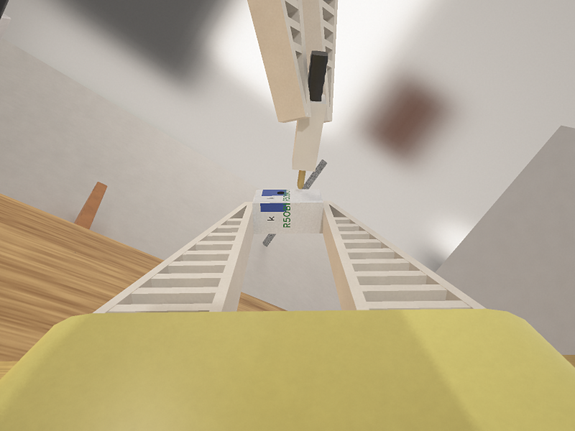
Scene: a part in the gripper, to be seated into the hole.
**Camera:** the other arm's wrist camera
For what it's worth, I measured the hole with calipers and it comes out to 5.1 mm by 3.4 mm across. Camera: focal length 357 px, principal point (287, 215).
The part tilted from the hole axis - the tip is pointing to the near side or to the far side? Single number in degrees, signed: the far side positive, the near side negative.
+18

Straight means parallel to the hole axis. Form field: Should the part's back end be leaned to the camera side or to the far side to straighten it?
The back end should be leaned 18° to the far side.

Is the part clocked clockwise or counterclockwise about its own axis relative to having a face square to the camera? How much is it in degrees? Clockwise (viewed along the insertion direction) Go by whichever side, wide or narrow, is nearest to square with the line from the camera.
Hard to tell from this view: somewhere between 12° clockwise and 35° counterclockwise. A closer look or another angle would help.

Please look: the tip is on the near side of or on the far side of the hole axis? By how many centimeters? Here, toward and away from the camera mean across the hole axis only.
near side, 0.1 cm

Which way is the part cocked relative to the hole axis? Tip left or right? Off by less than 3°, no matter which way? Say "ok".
left

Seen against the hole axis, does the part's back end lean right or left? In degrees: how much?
right, 7°

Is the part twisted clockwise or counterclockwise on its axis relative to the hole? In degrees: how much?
Hard to tell from this view: probably between 13° clockwise and 34° counterclockwise. A closer look or another angle would help.
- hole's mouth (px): (280, 192)
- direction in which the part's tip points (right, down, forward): [-0.10, 0.78, 0.62]
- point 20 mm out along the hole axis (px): (279, 152)
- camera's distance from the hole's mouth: 17.7 cm
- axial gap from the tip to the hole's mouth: 0.3 cm
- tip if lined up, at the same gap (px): (280, 187)
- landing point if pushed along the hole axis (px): (300, 193)
